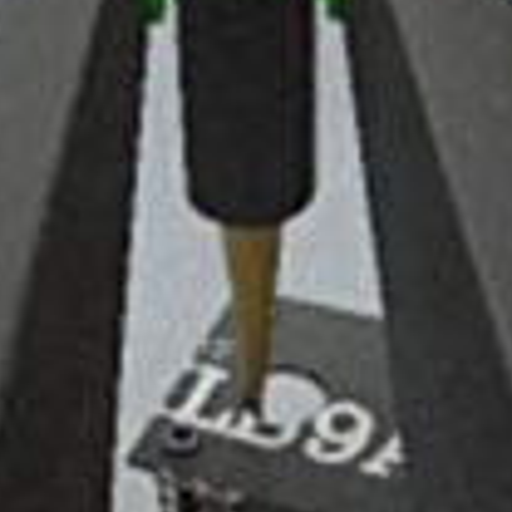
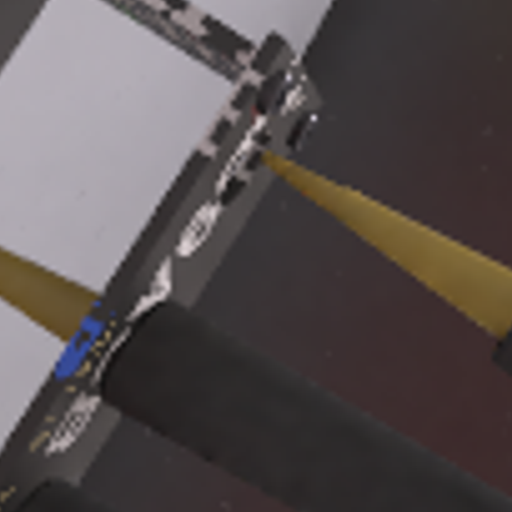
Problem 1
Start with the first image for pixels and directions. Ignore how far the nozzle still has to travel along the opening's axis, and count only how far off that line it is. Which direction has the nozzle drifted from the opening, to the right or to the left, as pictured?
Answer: It has drifted to the left.
